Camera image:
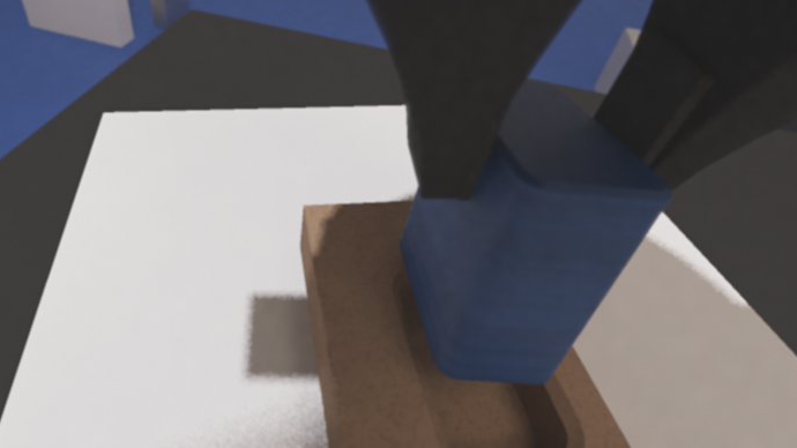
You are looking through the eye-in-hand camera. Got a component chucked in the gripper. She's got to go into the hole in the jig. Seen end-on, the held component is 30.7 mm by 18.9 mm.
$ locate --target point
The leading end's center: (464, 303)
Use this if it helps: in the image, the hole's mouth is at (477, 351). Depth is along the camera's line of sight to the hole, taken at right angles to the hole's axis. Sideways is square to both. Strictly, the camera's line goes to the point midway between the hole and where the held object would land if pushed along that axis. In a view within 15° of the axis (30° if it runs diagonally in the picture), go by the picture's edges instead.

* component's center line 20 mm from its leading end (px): (502, 218)
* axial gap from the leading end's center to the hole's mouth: 4.4 mm
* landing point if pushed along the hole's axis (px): (457, 316)
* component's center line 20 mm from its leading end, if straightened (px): (499, 231)
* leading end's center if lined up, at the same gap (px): (484, 338)

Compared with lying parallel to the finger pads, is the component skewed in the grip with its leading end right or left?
left

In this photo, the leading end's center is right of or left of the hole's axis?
left

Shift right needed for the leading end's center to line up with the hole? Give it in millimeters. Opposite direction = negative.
5.3

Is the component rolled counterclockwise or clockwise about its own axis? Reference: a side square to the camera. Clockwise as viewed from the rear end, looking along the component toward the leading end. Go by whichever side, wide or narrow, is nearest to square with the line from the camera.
counterclockwise

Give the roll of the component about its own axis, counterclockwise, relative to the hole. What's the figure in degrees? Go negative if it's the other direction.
-6

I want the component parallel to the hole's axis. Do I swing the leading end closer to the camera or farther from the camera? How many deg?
8 degrees farther

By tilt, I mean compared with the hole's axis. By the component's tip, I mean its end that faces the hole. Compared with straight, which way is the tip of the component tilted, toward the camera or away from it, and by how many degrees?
Toward the camera, 8°

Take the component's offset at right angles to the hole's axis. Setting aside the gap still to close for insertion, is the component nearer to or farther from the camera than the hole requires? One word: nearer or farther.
farther

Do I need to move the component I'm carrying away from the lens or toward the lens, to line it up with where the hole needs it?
I need to move it toward the lens.
